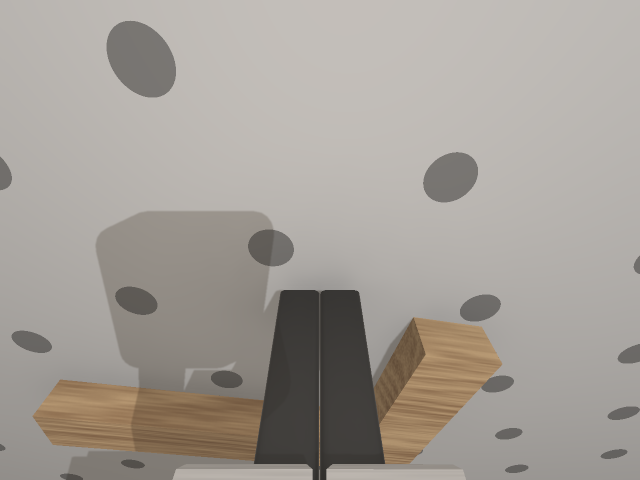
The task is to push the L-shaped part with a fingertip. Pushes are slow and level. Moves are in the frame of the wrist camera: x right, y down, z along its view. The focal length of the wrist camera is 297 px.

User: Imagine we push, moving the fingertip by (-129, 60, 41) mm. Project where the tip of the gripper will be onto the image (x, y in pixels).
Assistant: (30, 425)

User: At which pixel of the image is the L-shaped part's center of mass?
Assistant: (289, 419)

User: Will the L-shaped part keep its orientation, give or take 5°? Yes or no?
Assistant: No
